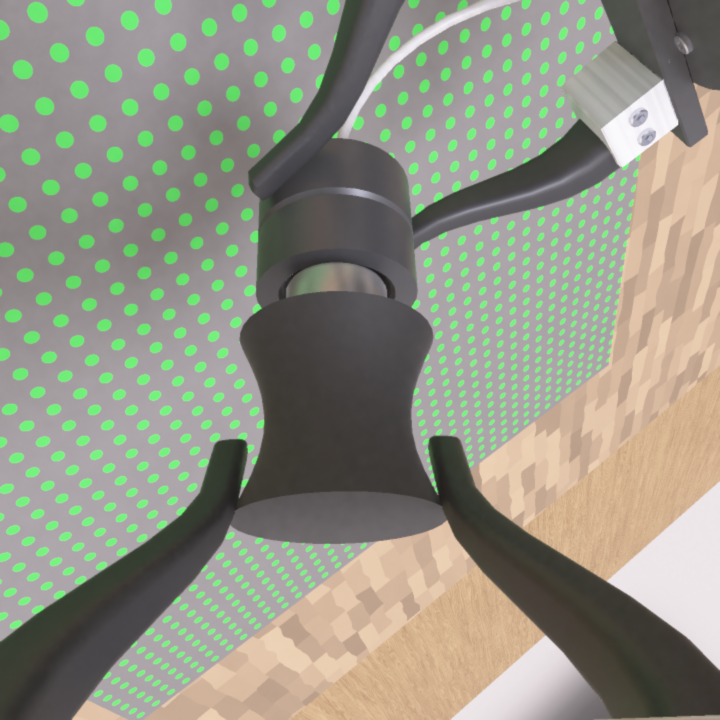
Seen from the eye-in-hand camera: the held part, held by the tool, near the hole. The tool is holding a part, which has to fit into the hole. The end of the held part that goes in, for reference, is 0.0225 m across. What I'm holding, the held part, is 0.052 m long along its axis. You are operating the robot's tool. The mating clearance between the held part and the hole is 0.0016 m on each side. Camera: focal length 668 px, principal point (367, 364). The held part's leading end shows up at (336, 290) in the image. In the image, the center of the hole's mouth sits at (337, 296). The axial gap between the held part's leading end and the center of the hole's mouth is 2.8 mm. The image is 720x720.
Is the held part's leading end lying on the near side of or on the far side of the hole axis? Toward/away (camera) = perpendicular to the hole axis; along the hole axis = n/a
near side
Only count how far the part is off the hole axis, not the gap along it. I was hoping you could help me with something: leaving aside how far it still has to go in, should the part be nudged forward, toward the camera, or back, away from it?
back
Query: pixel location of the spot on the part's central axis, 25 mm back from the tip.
(337, 391)
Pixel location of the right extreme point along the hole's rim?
(391, 295)
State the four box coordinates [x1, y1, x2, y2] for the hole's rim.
[282, 265, 391, 323]
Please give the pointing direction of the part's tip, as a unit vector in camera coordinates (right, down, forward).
[-0.03, -0.89, 0.45]
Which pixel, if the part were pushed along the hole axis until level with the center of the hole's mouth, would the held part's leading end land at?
(336, 279)
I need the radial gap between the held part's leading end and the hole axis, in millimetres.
7.2
